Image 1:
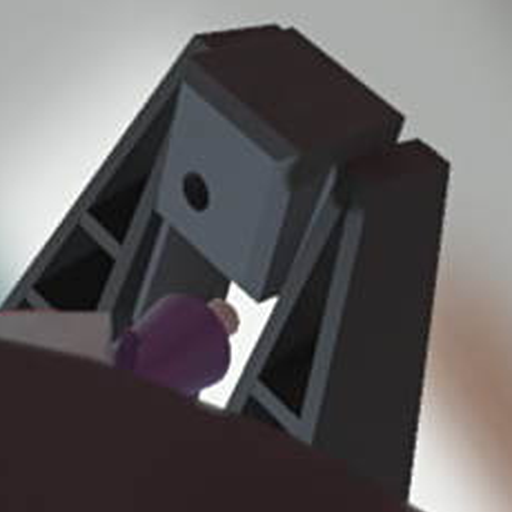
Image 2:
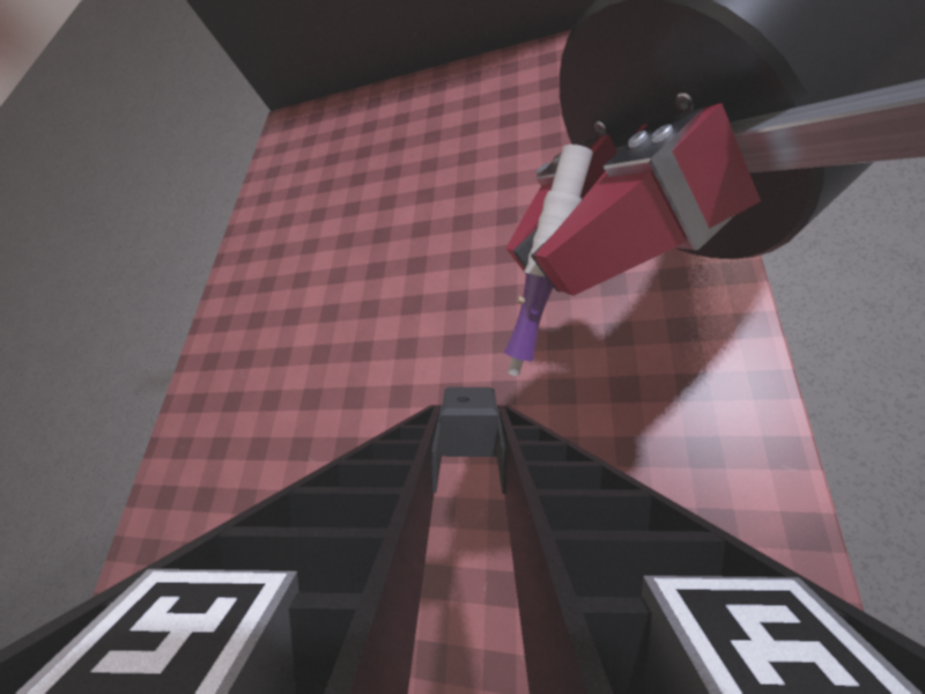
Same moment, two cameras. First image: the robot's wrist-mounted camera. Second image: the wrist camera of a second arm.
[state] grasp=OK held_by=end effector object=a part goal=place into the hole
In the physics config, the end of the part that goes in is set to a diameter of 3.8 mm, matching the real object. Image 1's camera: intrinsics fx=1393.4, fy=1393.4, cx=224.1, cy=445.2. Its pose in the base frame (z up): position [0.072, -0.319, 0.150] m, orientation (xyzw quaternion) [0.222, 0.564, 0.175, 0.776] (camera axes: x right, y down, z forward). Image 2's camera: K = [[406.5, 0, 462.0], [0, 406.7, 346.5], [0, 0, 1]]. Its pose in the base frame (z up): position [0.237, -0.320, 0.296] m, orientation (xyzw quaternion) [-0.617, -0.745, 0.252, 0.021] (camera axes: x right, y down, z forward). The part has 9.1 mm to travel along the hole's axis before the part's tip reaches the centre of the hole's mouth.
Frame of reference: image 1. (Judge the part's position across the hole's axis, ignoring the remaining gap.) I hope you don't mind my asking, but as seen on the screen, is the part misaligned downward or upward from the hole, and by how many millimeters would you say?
Downward, 12 mm
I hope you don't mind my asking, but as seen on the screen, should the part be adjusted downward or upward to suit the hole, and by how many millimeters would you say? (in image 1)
Upward, 12 mm
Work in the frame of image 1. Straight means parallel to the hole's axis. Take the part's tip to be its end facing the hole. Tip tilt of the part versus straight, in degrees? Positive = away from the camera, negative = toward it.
+14°
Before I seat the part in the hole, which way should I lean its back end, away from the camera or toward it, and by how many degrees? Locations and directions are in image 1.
Away from the camera, by 14 degrees.
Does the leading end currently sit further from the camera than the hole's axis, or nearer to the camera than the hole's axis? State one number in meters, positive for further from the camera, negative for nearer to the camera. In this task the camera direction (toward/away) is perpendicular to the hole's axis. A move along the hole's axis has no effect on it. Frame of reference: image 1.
-0.009
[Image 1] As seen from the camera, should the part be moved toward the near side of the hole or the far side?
far
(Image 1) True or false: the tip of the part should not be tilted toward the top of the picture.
True
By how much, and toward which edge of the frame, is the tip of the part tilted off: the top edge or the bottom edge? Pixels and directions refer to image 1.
7° toward the top edge
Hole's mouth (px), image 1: (195, 191)
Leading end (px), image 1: (224, 317)
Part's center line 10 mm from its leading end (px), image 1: (162, 359)
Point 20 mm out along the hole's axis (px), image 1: (34, 248)
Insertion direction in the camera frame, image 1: [0.75, -0.37, 0.55]
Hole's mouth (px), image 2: (463, 399)
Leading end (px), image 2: (513, 373)
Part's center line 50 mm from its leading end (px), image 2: (560, 209)
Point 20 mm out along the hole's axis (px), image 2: (462, 339)
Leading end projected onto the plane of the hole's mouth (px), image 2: (512, 400)
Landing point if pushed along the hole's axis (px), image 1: (293, 287)
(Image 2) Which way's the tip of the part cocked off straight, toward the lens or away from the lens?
Toward
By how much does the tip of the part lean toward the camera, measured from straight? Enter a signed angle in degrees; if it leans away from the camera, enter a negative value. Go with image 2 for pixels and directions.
7°
